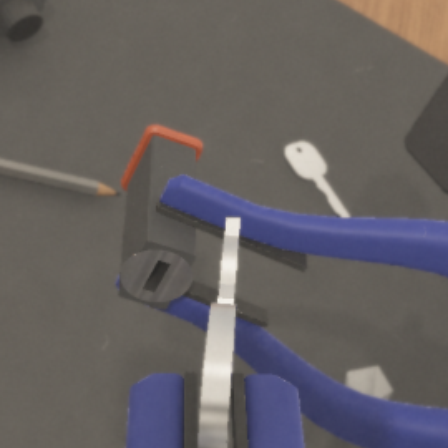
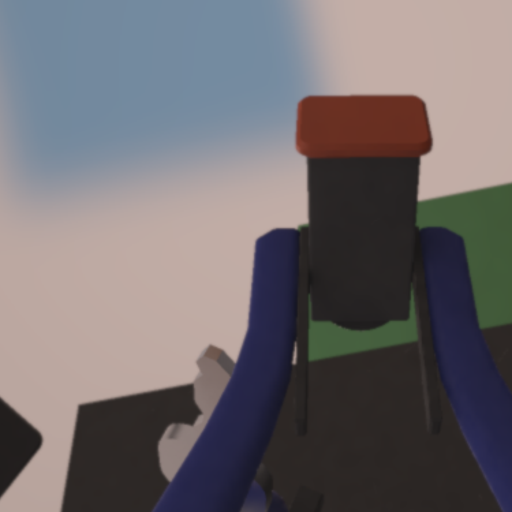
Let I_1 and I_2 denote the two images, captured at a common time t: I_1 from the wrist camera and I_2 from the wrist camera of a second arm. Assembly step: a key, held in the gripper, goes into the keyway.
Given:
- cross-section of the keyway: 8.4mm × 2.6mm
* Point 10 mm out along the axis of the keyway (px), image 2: (358, 336)
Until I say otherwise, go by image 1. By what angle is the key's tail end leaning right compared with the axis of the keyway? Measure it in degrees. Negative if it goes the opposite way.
-4.9
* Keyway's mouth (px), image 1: (156, 276)
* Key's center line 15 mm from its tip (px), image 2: (214, 398)
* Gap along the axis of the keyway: 8 mm
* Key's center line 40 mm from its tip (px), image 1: (219, 382)
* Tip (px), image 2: (213, 352)
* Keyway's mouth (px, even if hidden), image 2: (359, 296)
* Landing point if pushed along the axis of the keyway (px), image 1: (231, 193)
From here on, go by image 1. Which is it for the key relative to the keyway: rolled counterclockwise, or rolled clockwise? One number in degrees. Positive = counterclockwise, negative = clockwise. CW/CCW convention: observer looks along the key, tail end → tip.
22.3
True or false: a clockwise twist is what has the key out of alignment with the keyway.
False
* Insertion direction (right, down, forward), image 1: [-0.01, -0.62, 0.78]
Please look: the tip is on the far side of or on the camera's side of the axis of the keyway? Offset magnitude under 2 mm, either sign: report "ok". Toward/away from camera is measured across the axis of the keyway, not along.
Camera's side
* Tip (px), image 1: (233, 222)
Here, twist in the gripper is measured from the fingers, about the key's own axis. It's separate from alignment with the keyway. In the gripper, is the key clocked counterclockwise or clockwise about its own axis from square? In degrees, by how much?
Clockwise, 0.3°
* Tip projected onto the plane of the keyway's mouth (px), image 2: (209, 320)
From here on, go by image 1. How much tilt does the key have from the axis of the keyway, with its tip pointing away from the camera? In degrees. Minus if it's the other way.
7.6
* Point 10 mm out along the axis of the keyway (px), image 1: (154, 314)
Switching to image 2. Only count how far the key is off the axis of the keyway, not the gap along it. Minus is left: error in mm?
-25 mm
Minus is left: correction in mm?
25 mm
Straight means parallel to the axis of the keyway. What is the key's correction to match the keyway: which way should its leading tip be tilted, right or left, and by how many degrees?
Left, 4.4 degrees
